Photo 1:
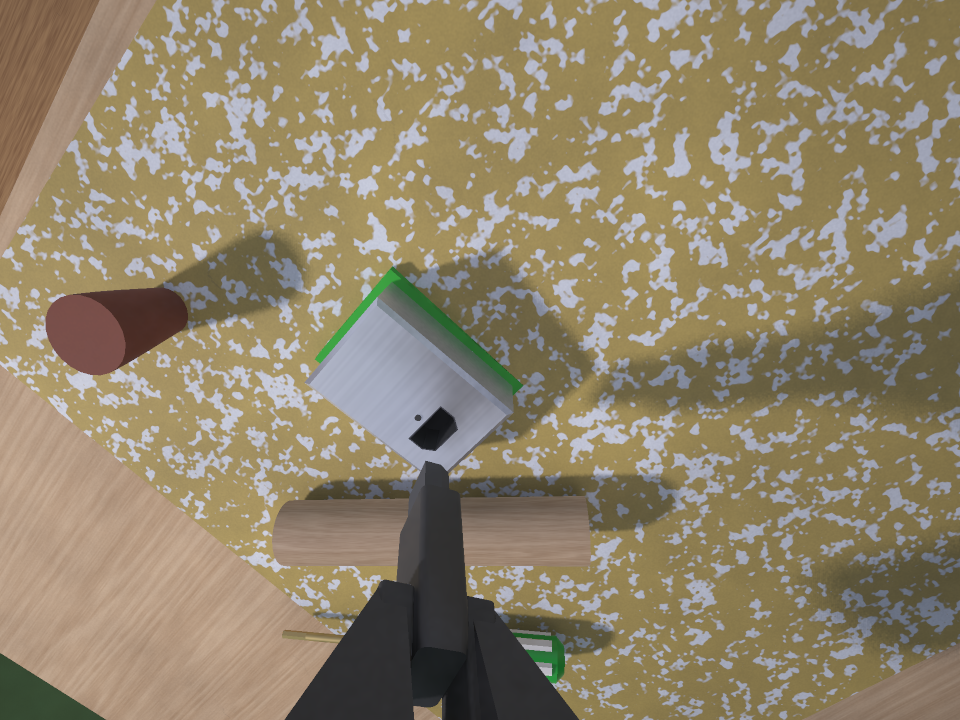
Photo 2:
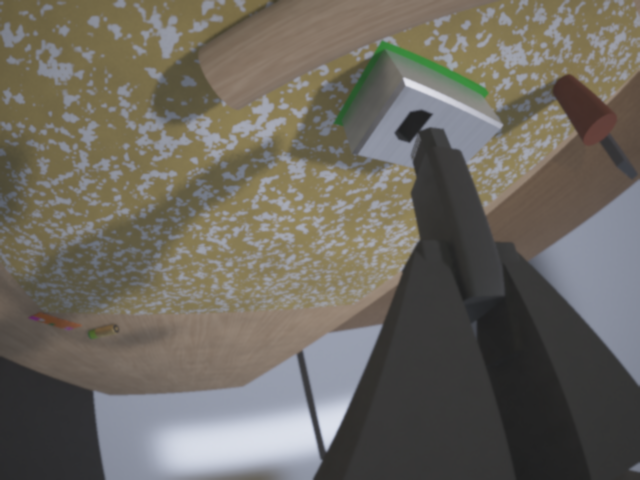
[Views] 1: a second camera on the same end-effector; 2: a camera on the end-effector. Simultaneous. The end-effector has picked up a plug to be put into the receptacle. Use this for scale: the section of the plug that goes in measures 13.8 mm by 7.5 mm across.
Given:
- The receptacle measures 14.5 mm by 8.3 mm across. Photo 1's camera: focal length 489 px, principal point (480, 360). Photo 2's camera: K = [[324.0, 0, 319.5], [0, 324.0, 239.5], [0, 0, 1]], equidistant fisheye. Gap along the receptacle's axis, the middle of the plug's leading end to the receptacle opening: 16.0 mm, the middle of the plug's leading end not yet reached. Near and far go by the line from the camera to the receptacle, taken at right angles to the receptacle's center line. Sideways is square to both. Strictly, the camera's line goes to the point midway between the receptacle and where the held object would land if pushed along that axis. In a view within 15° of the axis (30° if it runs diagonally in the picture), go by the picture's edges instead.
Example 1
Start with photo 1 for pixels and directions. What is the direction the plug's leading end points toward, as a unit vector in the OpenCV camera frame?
[-0.08, -0.46, 0.88]
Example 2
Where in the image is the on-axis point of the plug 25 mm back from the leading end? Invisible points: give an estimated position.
(429, 554)
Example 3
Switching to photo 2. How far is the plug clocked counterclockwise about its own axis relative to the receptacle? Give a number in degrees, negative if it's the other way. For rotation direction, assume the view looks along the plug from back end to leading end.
+20
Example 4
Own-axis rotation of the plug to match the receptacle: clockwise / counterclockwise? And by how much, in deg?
20° clockwise
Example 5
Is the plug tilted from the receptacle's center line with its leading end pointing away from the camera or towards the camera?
Away
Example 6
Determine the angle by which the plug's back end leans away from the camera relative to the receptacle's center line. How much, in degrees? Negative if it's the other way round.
-8
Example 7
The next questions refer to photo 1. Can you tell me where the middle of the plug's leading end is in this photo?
(429, 481)
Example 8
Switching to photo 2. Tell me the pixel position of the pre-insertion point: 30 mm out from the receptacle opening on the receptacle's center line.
(443, 192)
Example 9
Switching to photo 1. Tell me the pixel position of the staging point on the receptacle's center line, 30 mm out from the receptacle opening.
(420, 492)
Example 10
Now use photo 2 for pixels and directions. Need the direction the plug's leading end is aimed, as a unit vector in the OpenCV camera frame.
[0.00, -0.84, 0.54]
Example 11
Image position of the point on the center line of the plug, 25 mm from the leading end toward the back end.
(445, 208)
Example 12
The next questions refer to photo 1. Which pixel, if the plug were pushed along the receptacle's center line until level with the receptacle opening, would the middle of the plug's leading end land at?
(436, 451)
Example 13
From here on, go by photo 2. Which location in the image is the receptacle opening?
(411, 125)
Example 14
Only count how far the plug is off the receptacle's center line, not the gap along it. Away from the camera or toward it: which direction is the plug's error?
Toward the camera.
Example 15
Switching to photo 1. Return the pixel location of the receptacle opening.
(435, 431)
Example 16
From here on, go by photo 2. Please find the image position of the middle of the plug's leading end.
(425, 144)
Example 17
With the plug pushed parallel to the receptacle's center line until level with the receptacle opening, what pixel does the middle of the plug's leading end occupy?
(408, 111)
